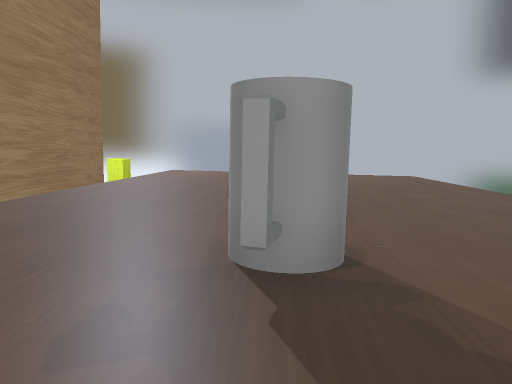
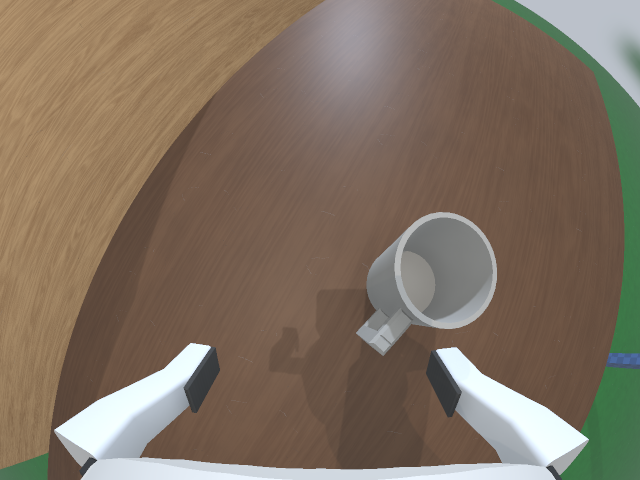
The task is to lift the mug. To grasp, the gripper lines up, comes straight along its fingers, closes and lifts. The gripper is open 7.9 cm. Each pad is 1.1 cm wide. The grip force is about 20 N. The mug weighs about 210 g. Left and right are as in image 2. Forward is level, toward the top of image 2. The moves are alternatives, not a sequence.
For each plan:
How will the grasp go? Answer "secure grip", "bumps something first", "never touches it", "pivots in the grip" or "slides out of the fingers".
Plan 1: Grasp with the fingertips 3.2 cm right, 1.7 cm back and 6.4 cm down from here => never touches it
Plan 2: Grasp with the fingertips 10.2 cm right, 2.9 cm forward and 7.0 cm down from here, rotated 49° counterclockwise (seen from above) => slides out of the fingers
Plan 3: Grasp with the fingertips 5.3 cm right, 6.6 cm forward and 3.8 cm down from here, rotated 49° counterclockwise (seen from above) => never touches it
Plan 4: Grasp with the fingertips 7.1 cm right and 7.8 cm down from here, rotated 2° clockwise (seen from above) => bumps something first
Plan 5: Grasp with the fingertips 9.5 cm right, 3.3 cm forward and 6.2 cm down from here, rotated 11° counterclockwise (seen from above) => bumps something first
